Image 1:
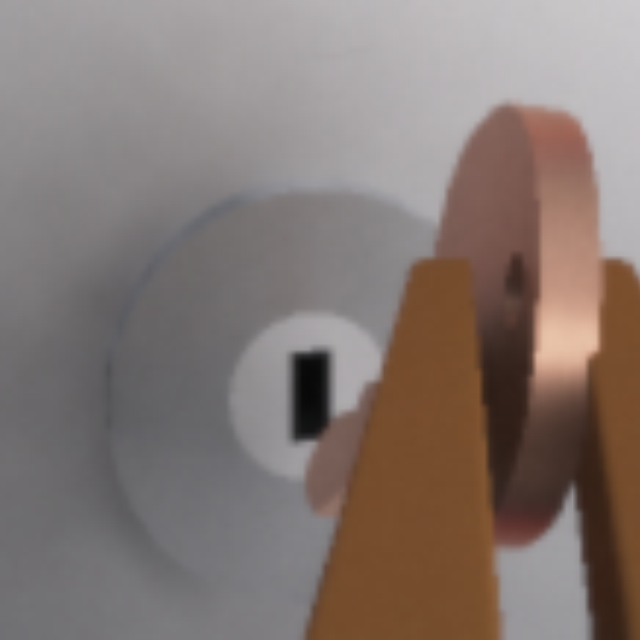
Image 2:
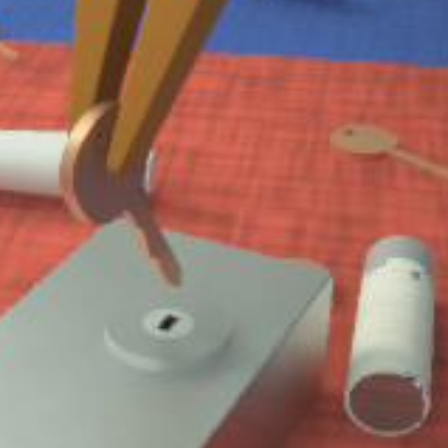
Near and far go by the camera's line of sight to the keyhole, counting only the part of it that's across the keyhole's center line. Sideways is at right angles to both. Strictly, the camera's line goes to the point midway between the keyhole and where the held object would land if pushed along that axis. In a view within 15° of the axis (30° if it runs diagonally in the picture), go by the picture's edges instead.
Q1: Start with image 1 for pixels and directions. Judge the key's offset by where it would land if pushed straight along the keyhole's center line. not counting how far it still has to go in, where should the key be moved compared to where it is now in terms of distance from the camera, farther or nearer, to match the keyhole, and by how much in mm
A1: nearer, 2.8 mm
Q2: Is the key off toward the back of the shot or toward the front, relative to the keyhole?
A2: Toward the back
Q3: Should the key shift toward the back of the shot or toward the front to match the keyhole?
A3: Toward the front
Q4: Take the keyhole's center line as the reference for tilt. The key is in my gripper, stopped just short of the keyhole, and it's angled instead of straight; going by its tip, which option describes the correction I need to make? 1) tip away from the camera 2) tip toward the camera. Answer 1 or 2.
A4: 2
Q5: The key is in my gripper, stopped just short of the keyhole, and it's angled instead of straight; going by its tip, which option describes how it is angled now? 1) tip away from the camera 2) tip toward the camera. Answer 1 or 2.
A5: 1
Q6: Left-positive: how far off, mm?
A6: 1.1 mm
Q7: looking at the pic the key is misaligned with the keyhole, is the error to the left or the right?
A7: to the left
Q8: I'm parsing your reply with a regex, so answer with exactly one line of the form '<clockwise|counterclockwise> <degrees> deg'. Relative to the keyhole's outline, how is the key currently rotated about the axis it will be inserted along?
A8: clockwise 9 deg
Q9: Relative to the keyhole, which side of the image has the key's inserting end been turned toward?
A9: Left
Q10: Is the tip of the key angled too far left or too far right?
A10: Too far left
